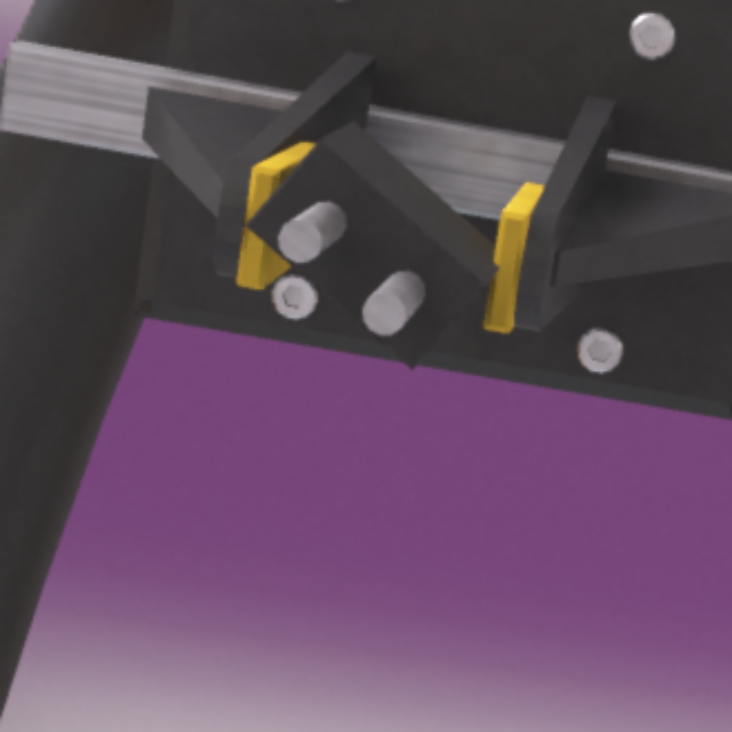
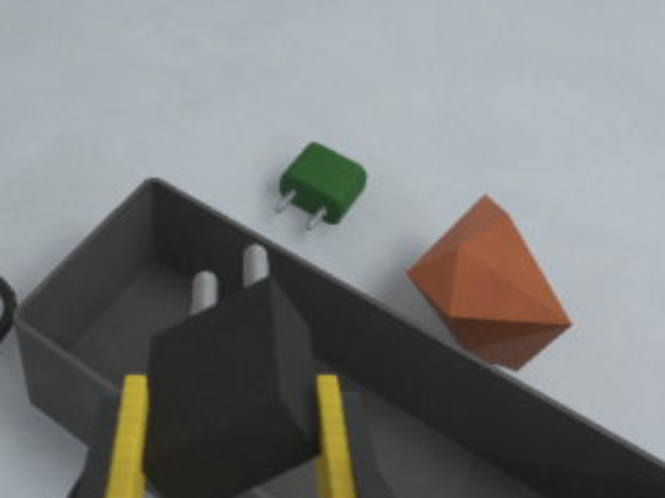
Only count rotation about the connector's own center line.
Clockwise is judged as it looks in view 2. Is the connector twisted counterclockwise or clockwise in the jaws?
counterclockwise
